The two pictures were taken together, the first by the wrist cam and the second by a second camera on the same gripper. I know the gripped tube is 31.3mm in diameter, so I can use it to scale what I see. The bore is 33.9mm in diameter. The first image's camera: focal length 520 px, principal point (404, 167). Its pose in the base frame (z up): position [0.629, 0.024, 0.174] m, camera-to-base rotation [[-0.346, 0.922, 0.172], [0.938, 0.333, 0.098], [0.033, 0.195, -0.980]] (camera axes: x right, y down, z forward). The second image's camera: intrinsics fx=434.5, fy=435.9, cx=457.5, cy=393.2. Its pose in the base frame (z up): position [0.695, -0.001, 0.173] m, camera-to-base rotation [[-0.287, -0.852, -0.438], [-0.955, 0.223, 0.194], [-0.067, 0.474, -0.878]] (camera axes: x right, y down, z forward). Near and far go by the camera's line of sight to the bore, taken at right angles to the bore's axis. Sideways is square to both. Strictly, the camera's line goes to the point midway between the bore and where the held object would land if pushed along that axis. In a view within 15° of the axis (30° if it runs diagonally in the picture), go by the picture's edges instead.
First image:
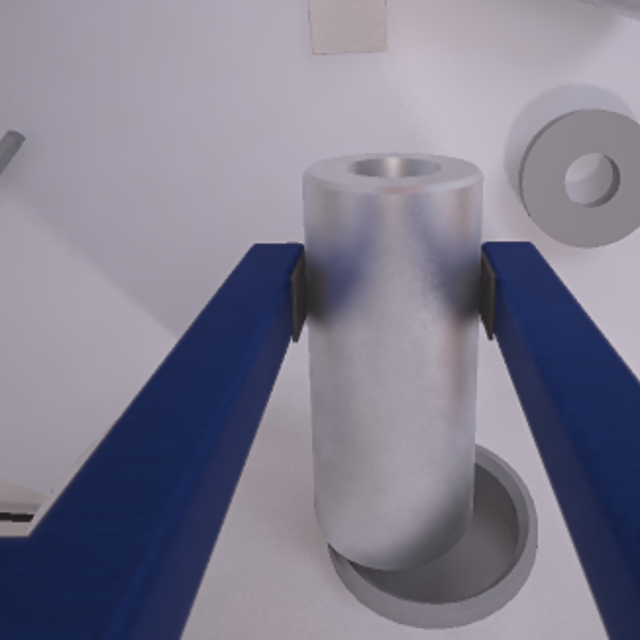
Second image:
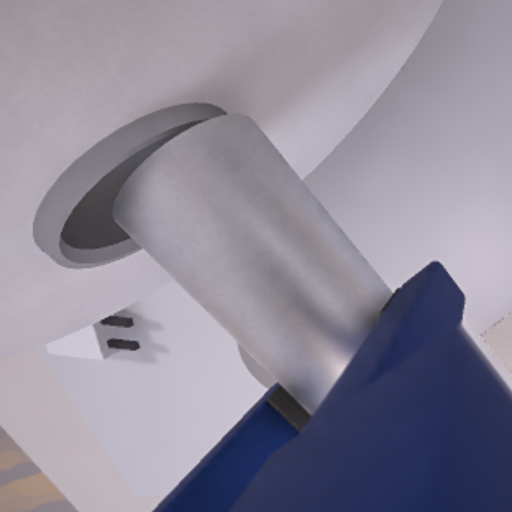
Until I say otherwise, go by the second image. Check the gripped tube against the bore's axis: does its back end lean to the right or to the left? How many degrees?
Left, 1°
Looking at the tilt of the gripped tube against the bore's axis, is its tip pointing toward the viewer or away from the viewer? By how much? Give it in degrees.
Toward, 1°
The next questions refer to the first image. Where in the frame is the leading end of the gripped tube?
(394, 495)
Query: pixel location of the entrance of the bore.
(431, 506)
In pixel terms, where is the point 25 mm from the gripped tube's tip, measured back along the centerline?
(393, 383)
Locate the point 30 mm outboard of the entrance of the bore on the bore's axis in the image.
(429, 368)
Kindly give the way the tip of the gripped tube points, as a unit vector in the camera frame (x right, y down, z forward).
[0.00, 0.98, 0.20]
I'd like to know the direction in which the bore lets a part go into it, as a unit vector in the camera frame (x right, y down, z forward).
[0.02, 0.98, 0.20]
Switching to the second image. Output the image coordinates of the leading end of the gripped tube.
(189, 173)
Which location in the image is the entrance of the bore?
(157, 198)
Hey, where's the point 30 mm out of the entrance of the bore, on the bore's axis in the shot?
(278, 320)
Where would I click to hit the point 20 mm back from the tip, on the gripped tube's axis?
(269, 262)
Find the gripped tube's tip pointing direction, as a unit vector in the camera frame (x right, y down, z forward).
[-0.60, -0.72, -0.34]
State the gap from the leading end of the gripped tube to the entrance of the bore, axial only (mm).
0.5 mm
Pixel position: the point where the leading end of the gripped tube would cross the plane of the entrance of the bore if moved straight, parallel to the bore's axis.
(187, 171)
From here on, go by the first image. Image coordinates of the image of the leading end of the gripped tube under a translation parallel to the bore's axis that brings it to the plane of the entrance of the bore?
(394, 497)
